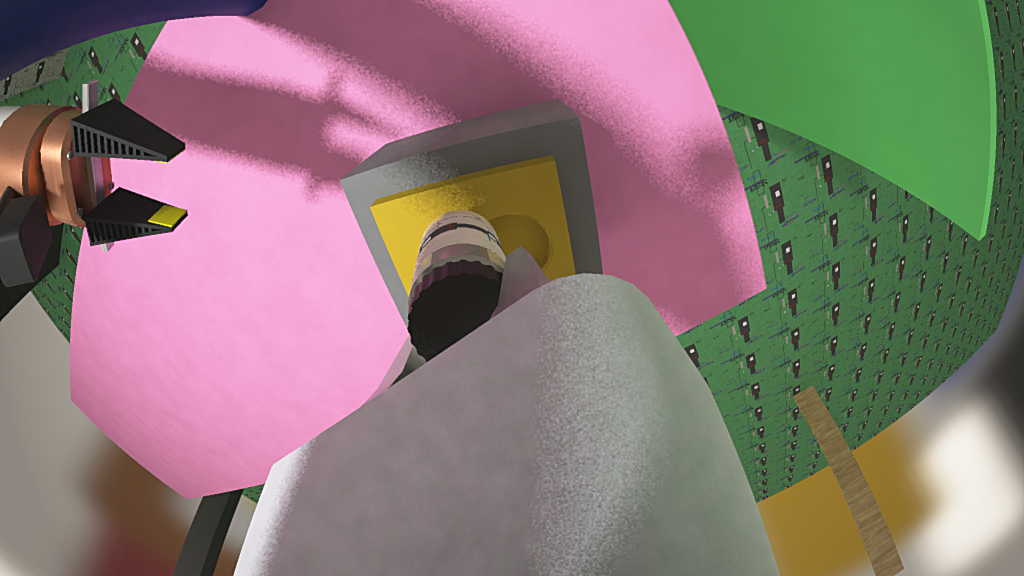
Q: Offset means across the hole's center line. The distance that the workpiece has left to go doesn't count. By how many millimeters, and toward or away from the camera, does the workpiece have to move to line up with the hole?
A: 14.5 mm away from the camera.
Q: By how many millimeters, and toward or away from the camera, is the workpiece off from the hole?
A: 14.5 mm toward the camera.
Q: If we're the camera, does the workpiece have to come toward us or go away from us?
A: away from us
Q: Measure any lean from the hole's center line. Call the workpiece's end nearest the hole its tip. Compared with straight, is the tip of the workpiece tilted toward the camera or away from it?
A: The tip is tilted 10.3° away from the camera.
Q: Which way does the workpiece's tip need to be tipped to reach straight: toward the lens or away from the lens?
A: Toward the lens, by 10.3°.
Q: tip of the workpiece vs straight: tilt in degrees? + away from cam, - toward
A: +10.3°
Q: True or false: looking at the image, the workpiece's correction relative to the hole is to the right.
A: True
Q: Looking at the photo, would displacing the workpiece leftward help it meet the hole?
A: No
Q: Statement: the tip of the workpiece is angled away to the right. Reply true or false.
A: false
